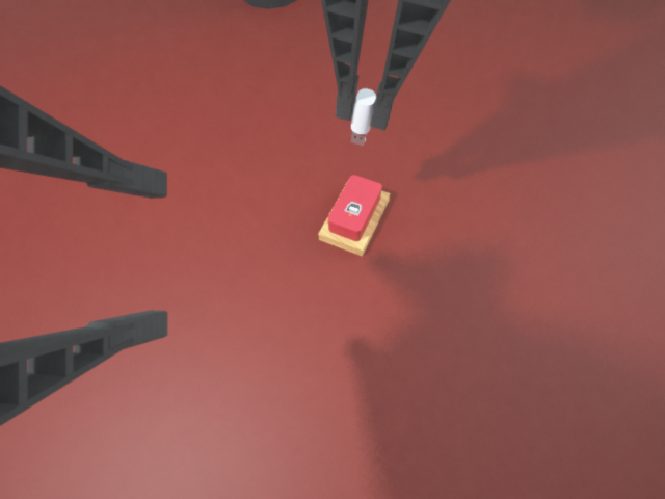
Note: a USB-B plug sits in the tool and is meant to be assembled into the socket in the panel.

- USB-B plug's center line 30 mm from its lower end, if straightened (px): [359, 99]
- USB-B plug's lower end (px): [358, 139]
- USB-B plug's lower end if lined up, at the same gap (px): [354, 153]
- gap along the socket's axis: 57 mm
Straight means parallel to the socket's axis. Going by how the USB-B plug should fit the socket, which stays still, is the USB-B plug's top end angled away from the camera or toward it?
The top end is angled 4.5 degrees toward the camera.
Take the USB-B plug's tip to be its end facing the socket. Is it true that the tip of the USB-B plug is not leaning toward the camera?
Yes
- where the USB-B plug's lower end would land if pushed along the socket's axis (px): [356, 196]
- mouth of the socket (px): [353, 208]
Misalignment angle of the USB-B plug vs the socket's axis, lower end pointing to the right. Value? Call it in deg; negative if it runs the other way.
-5.6
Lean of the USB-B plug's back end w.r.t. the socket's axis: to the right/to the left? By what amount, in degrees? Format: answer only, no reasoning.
right, 5.6°
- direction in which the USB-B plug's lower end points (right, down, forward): [-0.06, 0.41, 0.91]
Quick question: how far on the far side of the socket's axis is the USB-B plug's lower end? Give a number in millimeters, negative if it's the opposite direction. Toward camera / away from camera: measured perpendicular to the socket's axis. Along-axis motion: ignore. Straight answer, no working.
11
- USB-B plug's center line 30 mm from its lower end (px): [365, 102]
